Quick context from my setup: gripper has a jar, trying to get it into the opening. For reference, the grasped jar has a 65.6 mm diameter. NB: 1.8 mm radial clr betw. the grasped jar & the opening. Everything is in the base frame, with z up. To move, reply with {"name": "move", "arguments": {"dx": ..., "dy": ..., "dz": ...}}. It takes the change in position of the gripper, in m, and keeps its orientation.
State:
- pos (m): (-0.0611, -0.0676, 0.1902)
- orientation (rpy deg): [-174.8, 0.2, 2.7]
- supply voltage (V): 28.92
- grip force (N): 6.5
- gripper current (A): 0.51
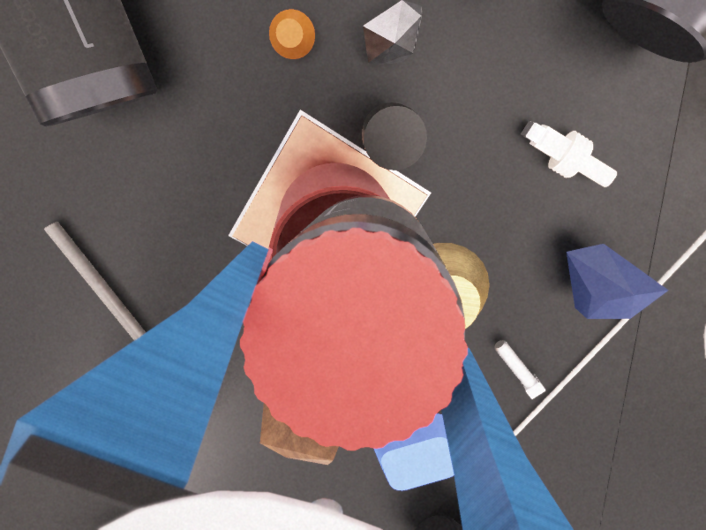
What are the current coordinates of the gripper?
(-0.0611, -0.0676, 0.1902)
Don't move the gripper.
{"name": "move", "arguments": {"dx": 0.0000, "dy": 0.0000, "dz": 0.0000}}
